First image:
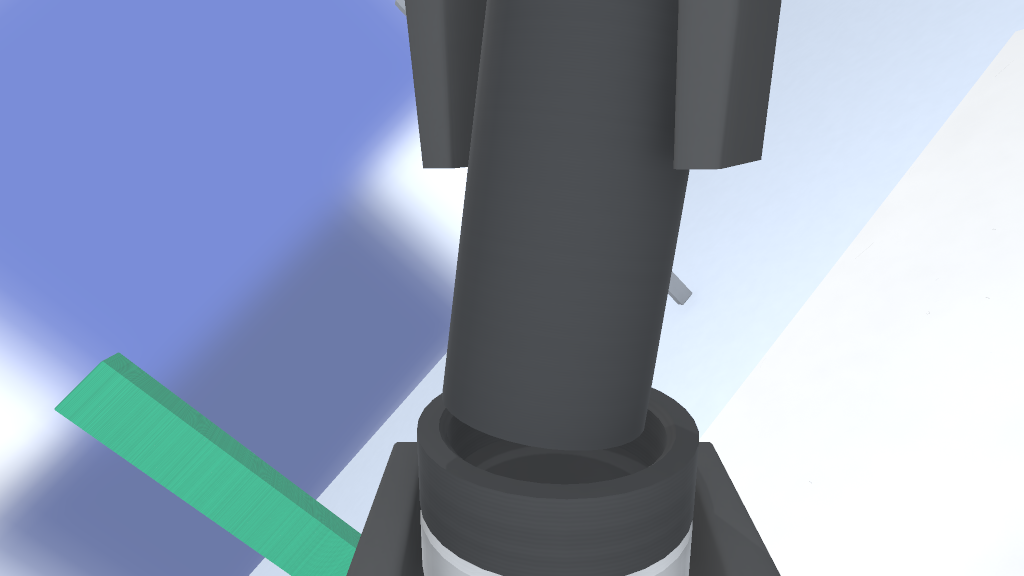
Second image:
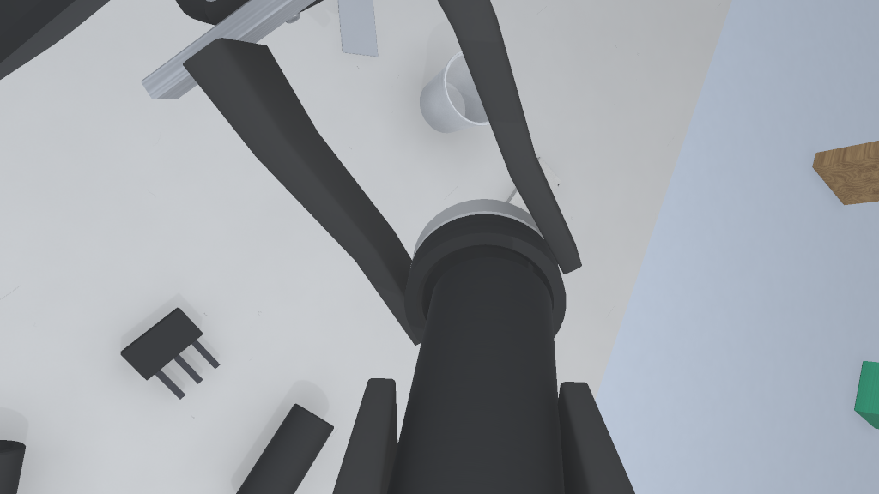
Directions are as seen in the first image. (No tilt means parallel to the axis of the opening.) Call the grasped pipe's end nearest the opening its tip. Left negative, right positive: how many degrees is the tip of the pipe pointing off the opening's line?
-7°
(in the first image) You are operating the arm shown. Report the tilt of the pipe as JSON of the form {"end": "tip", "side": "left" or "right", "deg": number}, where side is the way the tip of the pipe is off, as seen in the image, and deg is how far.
{"end": "tip", "side": "left", "deg": 7}
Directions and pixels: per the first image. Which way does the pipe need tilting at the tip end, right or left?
Right
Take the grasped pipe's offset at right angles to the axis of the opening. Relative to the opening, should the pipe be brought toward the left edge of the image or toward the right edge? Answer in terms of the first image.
It should be brought toward the right edge.
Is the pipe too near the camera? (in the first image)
Yes
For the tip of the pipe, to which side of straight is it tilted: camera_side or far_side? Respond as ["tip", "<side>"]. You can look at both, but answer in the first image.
["tip", "camera_side"]
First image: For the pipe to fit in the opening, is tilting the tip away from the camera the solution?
Yes
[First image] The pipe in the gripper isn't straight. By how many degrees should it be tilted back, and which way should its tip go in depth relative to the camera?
4°, tip away from the camera
